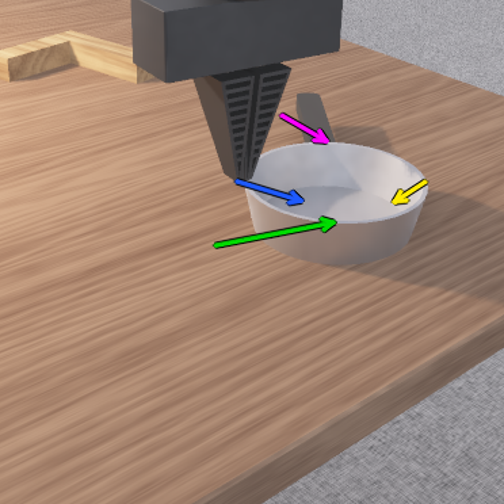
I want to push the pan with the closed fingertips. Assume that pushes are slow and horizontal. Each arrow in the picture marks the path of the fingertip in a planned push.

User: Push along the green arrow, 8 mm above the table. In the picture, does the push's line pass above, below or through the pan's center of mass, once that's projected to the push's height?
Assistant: Below it

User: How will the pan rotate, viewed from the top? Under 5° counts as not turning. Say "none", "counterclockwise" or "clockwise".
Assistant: counterclockwise
